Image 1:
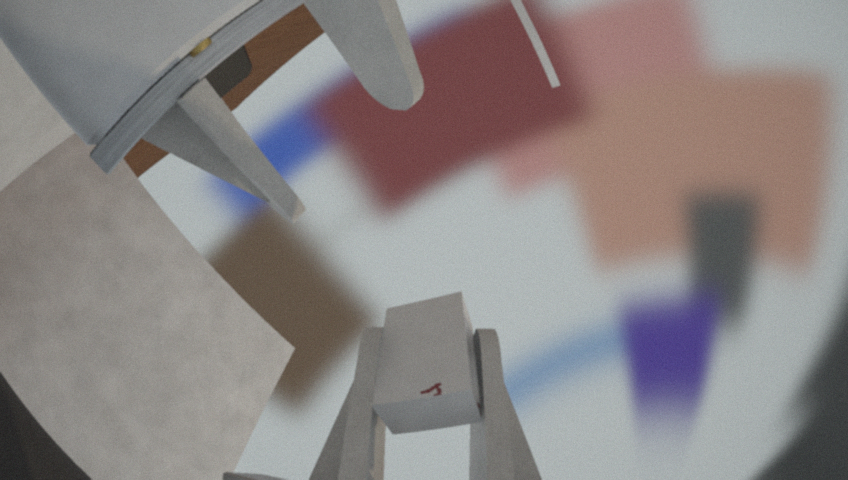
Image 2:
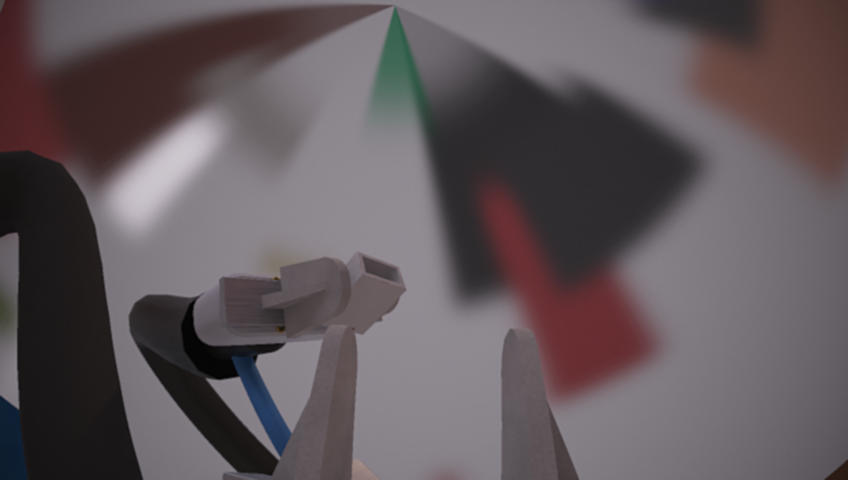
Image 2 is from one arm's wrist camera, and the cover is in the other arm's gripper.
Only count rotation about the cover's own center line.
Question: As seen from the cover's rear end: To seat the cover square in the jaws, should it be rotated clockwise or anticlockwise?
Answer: Clockwise
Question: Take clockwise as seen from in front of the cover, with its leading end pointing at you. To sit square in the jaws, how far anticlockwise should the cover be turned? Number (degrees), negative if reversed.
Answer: 18
